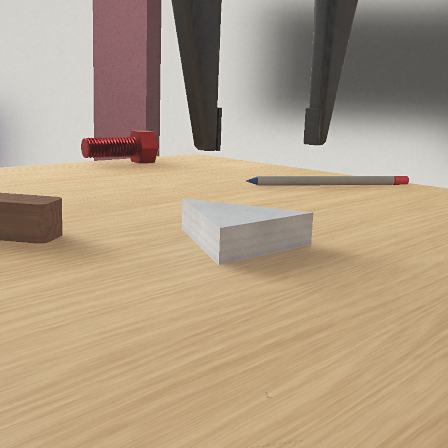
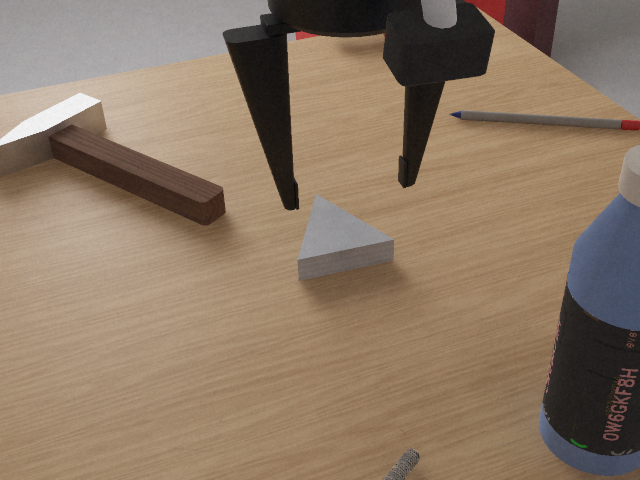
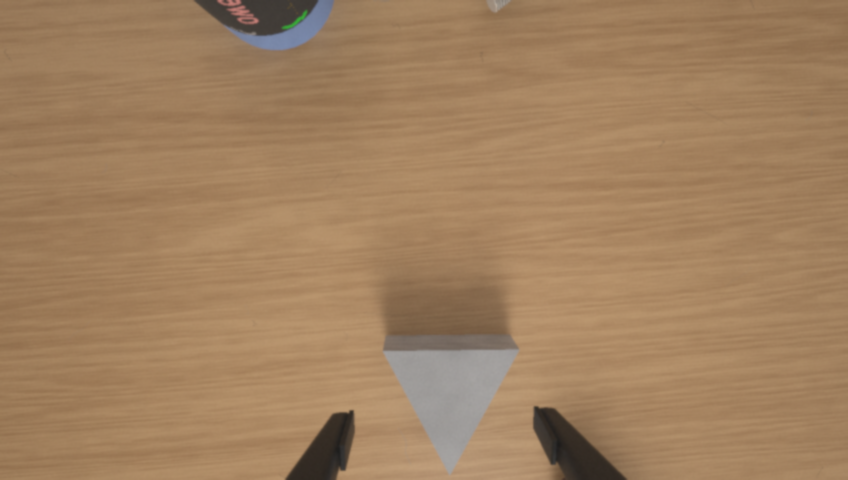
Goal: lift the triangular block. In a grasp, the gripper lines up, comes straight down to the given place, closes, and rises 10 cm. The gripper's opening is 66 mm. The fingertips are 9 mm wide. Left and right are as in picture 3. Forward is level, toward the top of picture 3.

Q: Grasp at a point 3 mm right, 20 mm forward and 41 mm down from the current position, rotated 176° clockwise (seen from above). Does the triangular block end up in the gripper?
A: No
